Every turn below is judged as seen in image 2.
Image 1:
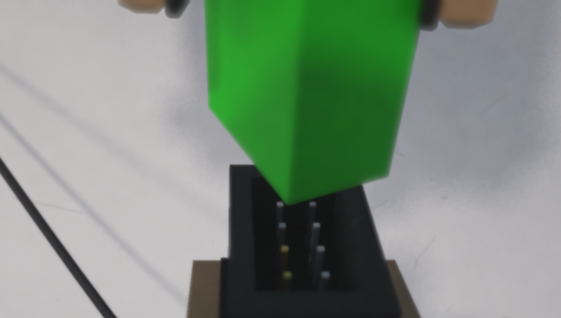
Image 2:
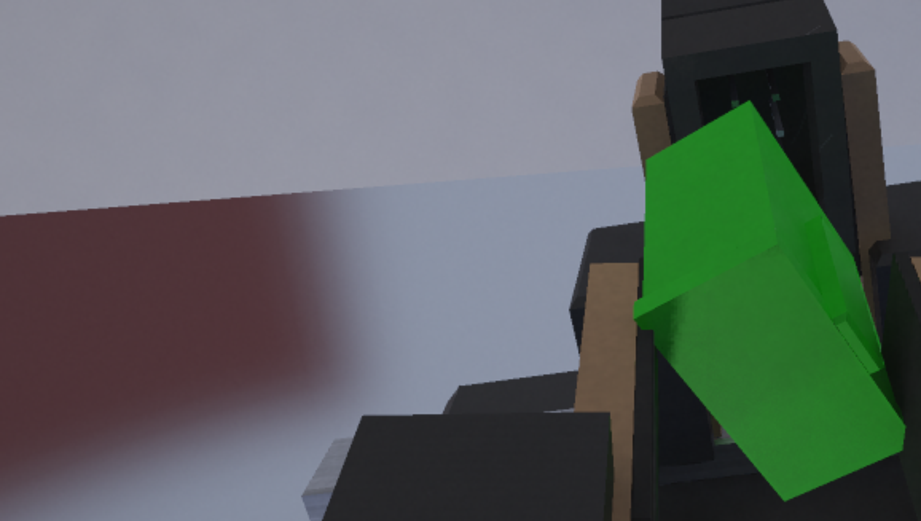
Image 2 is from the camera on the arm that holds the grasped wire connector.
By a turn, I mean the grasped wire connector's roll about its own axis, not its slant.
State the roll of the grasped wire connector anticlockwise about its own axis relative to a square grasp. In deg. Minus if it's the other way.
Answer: 32

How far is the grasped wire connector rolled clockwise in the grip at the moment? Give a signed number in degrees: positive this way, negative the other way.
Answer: -32
